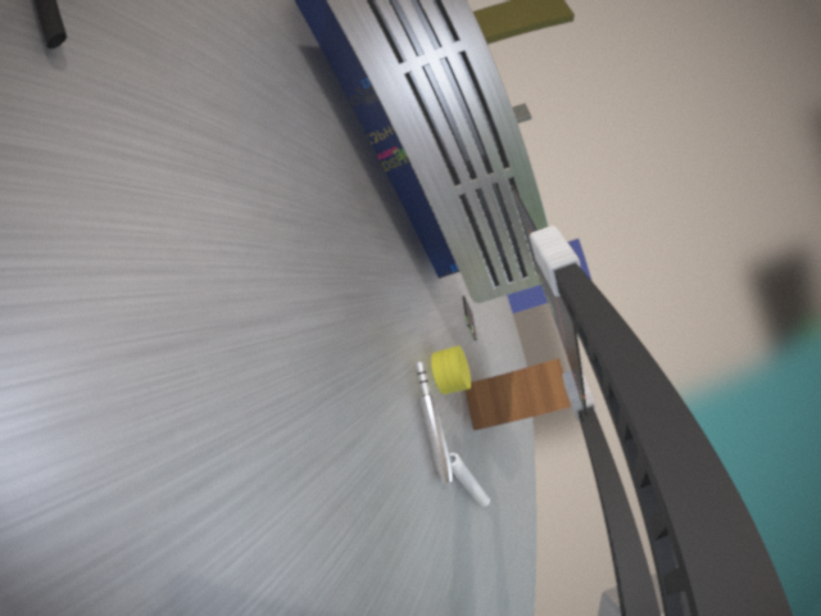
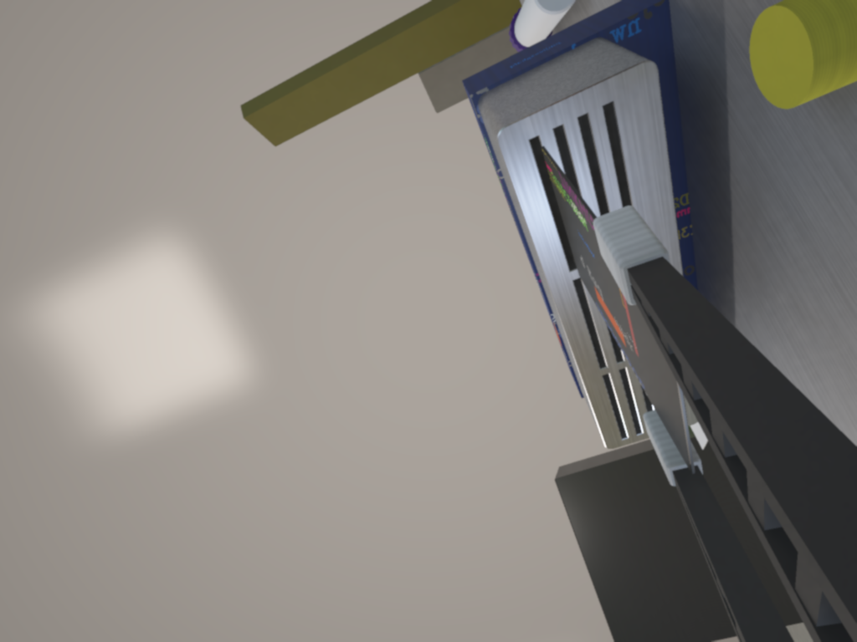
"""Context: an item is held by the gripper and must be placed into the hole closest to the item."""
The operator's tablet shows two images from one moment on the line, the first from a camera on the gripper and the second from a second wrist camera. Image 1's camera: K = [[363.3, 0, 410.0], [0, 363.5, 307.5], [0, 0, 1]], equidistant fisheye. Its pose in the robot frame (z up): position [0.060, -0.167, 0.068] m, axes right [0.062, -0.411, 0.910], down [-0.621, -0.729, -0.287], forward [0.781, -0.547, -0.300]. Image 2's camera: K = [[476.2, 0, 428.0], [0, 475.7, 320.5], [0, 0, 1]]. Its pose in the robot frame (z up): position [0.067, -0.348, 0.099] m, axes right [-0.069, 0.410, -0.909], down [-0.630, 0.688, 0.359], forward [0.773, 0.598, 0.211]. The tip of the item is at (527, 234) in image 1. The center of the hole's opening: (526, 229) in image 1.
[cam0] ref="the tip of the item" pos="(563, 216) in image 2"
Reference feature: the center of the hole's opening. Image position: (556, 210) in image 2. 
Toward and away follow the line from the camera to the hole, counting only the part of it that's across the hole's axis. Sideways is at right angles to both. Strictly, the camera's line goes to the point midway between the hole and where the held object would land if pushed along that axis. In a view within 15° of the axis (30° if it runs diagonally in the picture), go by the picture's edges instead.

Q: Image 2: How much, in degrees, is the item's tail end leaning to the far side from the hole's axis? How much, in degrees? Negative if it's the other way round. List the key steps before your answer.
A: Tip at (563, 216)
50 mm back along its center line: (617, 304)
If it were straight, that would be at (617, 303)
The difference has a component of 0.4 px to the far side
At about 2.73 px/mm, that's 0.4 / 2.73 = 0.1 mm
Its tail end leans asin(0.1 / 50) = 0° that way
Answer: 0
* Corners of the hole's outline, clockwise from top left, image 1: (507, 179), (513, 177), (541, 272), (536, 274)
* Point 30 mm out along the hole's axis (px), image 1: (541, 260)
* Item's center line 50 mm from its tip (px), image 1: (554, 297)
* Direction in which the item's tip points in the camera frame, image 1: [0.07, -0.62, 0.78]
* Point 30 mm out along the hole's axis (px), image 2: (583, 254)
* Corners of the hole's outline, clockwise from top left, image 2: (529, 140), (538, 136), (577, 268), (570, 271)
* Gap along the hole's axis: 5.6 mm
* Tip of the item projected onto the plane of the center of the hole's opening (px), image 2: (558, 209)
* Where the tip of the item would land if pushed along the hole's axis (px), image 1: (525, 229)
